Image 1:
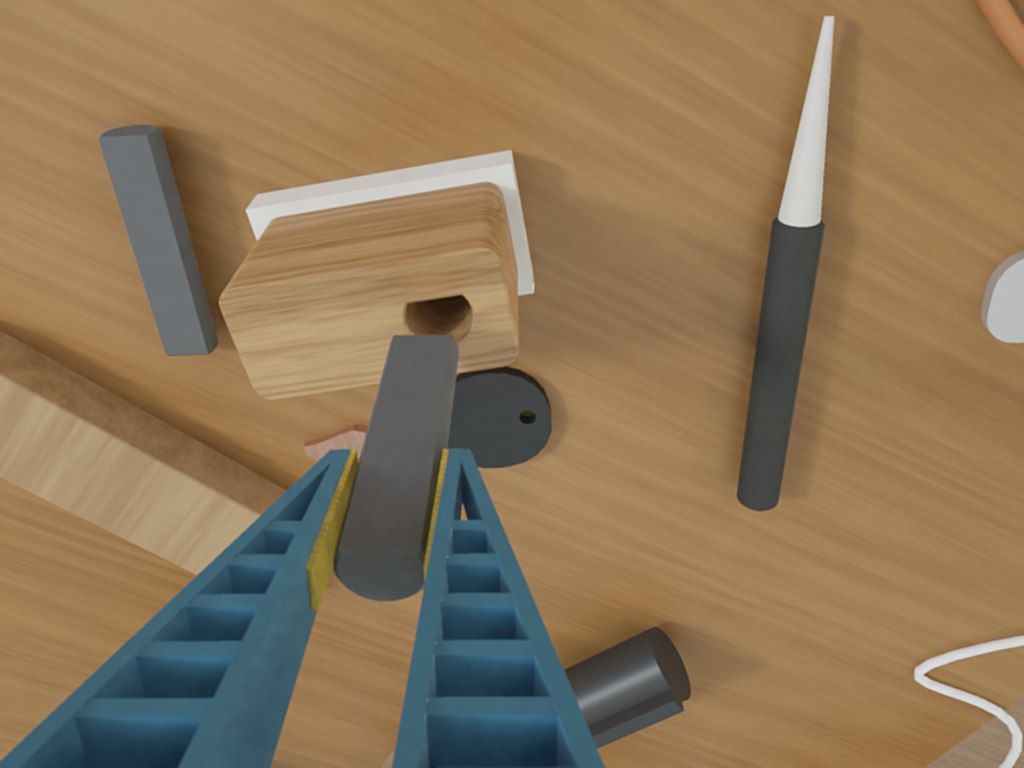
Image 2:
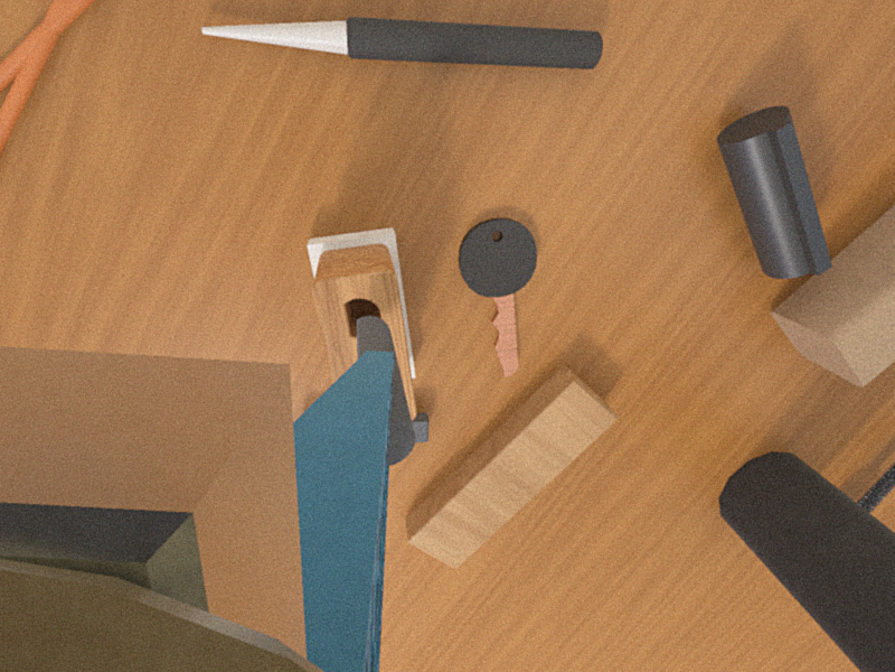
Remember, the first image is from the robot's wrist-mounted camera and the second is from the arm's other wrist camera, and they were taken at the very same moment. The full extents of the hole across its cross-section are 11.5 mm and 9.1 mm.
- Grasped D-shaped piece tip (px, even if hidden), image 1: (424, 350)
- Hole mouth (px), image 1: (439, 317)
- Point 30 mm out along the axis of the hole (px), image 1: (422, 422)
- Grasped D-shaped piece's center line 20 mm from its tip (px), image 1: (410, 424)
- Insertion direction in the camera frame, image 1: [0.00, -0.54, 0.84]
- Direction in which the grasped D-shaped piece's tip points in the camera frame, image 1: [0.02, -0.56, 0.83]
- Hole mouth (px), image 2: (360, 318)
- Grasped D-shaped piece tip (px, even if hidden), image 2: (369, 335)
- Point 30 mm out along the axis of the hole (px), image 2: (362, 368)
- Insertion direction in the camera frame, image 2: [-0.17, -0.40, 0.90]
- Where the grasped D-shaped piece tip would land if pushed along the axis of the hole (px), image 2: (368, 325)
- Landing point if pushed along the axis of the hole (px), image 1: (428, 329)
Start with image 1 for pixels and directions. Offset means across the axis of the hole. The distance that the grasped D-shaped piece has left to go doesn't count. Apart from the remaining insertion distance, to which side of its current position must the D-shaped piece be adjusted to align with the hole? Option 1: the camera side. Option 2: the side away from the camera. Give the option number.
1
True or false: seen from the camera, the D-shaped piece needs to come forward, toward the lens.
True
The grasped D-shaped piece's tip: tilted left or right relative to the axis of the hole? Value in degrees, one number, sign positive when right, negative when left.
+0.5
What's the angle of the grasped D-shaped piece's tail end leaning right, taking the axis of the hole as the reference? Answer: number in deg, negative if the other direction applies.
-0.5
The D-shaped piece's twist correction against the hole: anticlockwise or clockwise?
The twist correction is anticlockwise.
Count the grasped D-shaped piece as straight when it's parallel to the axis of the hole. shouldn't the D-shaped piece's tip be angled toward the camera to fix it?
no
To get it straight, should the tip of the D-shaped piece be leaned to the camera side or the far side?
Lean it 1.6° to the far side.
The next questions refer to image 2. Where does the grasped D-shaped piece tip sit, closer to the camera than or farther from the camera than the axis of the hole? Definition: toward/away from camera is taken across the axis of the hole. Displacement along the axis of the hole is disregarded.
Farther
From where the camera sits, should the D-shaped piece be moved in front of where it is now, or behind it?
in front
